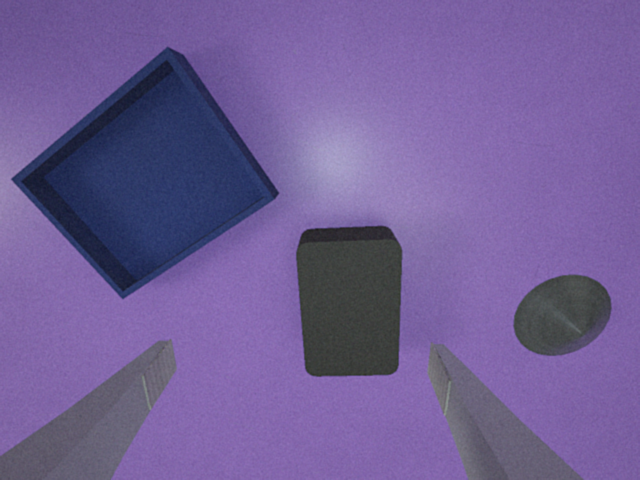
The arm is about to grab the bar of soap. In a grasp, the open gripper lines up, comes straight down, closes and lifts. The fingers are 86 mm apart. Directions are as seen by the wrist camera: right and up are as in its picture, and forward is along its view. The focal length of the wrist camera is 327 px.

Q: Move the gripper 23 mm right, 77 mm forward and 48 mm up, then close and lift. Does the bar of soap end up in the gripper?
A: No.
